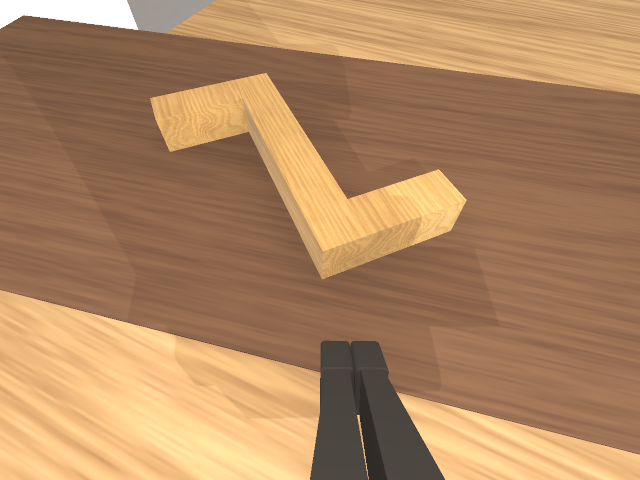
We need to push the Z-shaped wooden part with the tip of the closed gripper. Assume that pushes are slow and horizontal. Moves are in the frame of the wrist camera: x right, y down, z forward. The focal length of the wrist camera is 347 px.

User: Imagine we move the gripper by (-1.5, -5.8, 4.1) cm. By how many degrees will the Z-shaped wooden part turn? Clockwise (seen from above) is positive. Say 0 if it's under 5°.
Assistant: 0
